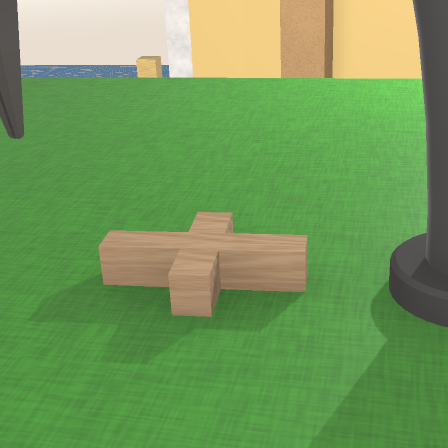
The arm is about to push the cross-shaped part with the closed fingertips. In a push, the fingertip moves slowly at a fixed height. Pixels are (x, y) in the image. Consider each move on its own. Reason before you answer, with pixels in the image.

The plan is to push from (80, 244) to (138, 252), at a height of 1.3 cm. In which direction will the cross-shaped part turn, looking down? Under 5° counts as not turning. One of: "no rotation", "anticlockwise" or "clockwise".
Center of mass: (204, 260)
The line of the push goes through the center of mass.
That leaves almost no lever to turn it.
Answer: no rotation

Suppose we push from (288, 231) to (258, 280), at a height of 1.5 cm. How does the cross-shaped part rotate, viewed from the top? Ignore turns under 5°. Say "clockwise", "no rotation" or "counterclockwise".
Center of mass: (204, 260)
Looking along the push, its line passes 4.1 cm left of the center of mass.
Pushing on the left turns it clockwise.
Answer: clockwise

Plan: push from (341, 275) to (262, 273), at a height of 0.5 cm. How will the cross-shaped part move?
Center of mass: (204, 260)
The line of the push goes through the center of mass.
That leaves almost no lever to turn it.
Answer: It slides along with almost no turn.
